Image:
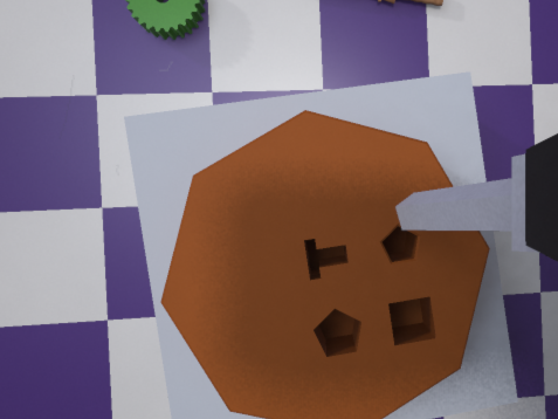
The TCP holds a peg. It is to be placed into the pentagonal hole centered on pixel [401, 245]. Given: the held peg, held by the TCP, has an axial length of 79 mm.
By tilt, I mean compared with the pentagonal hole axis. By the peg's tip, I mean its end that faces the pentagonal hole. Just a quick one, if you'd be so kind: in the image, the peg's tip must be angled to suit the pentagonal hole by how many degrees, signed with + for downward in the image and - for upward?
-3°

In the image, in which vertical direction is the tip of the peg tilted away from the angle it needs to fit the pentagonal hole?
Down

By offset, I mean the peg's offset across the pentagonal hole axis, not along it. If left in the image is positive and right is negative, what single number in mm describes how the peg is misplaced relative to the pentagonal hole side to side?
-1 mm

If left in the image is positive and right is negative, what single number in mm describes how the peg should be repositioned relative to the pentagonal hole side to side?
+1 mm

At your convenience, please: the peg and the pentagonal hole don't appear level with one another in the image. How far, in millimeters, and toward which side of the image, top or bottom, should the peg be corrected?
Toward the bottom, 9 mm

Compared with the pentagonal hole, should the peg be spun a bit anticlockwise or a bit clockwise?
anticlockwise

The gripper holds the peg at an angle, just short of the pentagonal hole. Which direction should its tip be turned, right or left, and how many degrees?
Right, 13 degrees
